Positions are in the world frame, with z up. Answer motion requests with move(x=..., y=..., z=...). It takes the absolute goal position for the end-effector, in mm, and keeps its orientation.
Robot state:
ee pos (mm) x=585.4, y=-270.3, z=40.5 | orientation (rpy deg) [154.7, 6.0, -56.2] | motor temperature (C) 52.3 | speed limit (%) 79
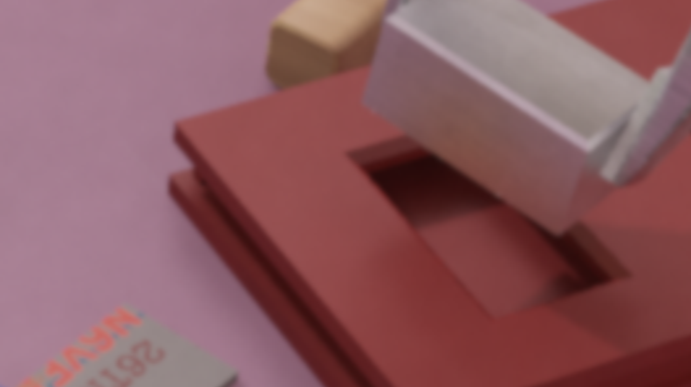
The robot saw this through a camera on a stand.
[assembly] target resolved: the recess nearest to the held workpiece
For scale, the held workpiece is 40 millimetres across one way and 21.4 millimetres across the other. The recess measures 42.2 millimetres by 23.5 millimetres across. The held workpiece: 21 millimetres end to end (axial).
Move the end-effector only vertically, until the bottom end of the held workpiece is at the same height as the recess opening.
move(x=585.4, y=-270.3, z=24.7)
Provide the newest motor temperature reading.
52.3 C
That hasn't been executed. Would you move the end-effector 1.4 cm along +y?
move(x=585.4, y=-256.3, z=40.5)
